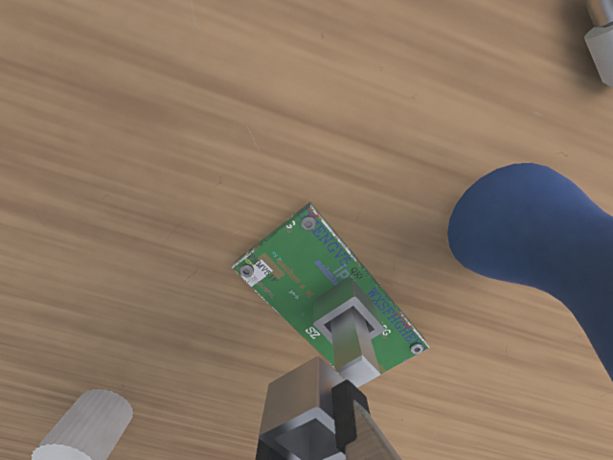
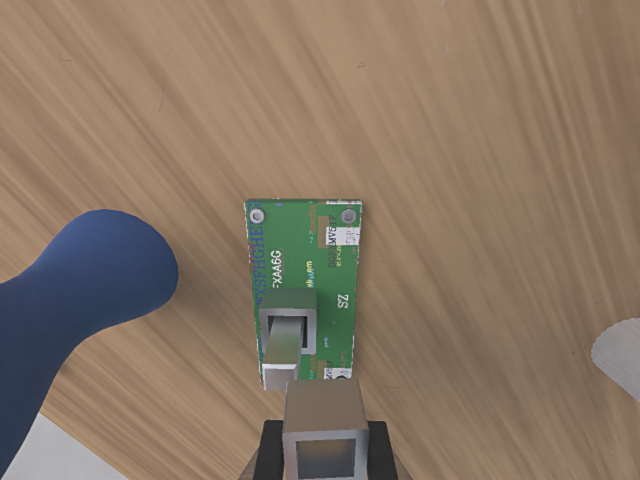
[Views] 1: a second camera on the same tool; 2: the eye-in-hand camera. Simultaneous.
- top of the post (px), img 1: (358, 374)
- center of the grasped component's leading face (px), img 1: (313, 388)
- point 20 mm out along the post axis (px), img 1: (370, 434)
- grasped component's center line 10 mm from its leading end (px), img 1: (312, 418)
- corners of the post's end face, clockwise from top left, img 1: (339, 373), (361, 360), (377, 376), (355, 388)
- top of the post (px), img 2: (279, 379)
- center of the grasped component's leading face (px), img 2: (322, 404)
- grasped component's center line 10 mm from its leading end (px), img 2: (324, 434)
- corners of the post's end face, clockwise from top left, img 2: (264, 368), (293, 369), (294, 390), (266, 390)
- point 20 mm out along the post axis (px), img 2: (268, 440)
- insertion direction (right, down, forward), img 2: [0.02, -0.35, 0.94]
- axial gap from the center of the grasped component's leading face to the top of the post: 3.0 mm
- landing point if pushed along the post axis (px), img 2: (322, 396)
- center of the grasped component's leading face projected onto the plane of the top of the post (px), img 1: (313, 381)
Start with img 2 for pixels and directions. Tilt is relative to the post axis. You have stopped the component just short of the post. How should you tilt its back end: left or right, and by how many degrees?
Left, 3°
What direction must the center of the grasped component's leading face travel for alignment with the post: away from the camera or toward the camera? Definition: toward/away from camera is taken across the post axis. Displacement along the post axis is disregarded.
toward
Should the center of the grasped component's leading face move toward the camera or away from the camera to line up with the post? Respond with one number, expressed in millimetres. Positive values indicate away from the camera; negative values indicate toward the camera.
-6.3
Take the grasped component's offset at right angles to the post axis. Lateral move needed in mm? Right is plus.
-15.5 mm
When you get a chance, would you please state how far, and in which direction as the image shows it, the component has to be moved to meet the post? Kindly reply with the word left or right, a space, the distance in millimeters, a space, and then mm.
left 15.5 mm
